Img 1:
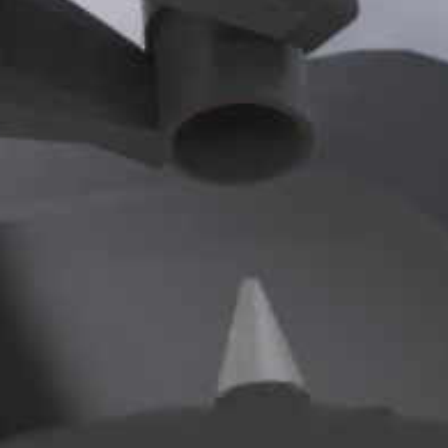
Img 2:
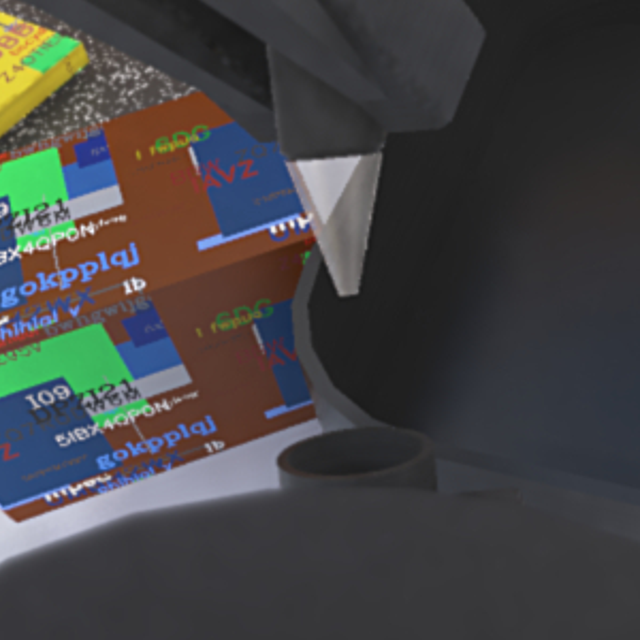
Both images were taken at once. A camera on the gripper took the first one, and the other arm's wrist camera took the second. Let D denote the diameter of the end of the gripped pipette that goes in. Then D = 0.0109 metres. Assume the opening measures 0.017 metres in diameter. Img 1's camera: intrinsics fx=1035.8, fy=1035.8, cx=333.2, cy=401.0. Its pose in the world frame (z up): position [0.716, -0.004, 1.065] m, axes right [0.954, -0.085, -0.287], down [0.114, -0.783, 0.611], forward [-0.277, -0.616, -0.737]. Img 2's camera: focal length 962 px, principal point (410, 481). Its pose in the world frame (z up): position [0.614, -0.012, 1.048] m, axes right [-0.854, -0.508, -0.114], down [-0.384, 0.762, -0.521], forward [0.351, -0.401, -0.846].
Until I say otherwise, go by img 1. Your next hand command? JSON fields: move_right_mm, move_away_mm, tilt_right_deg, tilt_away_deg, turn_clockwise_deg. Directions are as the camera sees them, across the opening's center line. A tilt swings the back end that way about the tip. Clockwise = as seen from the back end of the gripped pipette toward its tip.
{"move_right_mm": 0.1, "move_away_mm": -1.6, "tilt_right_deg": 0, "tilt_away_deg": 0, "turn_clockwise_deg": 0}
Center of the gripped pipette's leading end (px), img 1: (250, 283)
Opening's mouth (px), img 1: (238, 144)
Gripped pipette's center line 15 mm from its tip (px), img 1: (261, 395)
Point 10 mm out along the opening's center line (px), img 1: (244, 211)
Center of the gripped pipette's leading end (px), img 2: (348, 293)
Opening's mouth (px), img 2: (355, 451)
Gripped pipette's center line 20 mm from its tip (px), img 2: (329, 111)
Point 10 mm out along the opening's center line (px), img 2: (346, 372)
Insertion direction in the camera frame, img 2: [0.09, 0.93, 0.35]
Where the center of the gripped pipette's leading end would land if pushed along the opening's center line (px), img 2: (365, 447)
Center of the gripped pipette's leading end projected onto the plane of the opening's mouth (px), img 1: (238, 151)

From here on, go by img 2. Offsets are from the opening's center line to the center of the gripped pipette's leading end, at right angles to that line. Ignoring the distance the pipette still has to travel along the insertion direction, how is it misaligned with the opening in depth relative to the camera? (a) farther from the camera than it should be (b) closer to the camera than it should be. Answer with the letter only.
a

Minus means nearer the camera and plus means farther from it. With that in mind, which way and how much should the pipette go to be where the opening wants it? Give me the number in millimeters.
-1.0 mm
